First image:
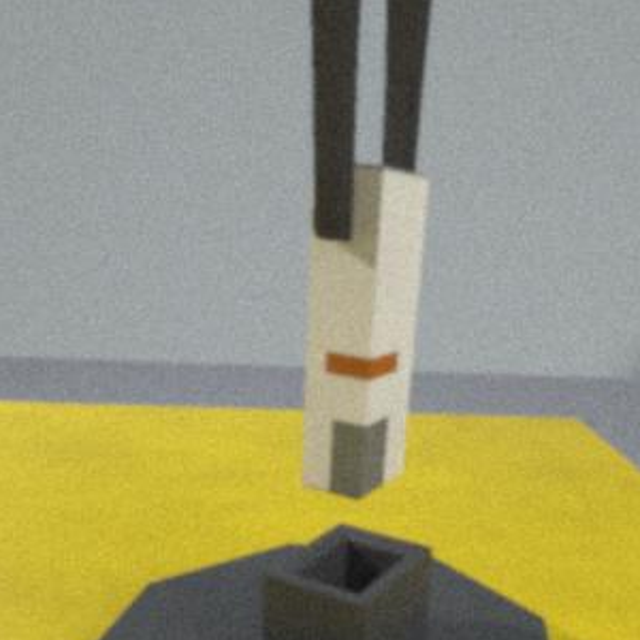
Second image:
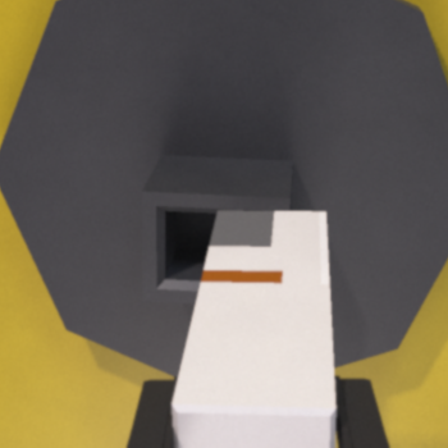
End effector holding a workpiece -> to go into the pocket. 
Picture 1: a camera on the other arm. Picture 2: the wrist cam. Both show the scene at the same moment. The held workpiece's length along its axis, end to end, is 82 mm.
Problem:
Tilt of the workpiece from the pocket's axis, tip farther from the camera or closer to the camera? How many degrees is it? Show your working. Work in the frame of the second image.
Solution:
If it were straight, the workpiece would be seen about 23° from end-on
It's seen about 24° from end-on
Its rear end leans 24 - 23 = 1° farther from the camera, so its tip points closer to the camera
Answer: 1° closer
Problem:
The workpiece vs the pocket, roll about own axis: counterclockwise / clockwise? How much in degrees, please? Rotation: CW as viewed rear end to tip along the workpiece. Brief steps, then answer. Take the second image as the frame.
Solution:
Across its tip, its midline runs from (222, 244) to (321, 245)
Matched to the pocket, that would run from (222, 242) to (321, 247)
So it's rolled about 2° counterclockwise
Answer: 2° counterclockwise
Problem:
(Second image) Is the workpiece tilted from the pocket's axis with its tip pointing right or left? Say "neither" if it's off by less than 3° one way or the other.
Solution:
neither
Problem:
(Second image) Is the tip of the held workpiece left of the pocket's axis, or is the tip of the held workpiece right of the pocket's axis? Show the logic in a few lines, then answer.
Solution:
Tip at (272, 245), pocket at (214, 250)
Gap along the axis ≈ 16.2 mm
Pushed straight in, it lands at (274, 221)
Its miss has a component of 53.3 px right
Scale that way ≈ 3.84 px/mm
Offset = 53.3 / 3.84 = 13.9 mm
Answer: Right
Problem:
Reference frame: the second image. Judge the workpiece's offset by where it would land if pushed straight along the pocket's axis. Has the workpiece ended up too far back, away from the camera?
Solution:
No
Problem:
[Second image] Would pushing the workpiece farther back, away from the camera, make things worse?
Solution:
No
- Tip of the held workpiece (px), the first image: (353, 481)
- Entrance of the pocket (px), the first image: (351, 559)
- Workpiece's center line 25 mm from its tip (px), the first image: (359, 396)
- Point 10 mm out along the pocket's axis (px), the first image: (352, 526)
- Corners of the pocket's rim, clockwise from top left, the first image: (292, 569), (346, 533), (405, 549), (357, 589)
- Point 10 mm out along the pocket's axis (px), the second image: (210, 266)
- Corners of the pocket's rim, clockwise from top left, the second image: (163, 213), (267, 218), (265, 287), (164, 282)
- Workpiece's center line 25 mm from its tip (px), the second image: (268, 292)
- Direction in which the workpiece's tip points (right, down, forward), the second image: [0.07, -0.31, 0.95]
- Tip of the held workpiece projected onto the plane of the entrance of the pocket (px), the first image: (351, 531)
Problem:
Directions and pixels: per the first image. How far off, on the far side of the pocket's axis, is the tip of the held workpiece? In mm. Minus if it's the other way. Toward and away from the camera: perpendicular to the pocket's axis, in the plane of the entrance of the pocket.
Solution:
17.9
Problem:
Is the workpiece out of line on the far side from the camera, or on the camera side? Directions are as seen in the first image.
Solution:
On the far side from the camera, 17.9 mm.
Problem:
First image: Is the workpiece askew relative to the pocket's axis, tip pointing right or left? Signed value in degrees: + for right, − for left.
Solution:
-2
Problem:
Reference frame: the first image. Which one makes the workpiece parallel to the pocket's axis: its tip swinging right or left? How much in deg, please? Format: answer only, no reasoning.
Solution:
2° right
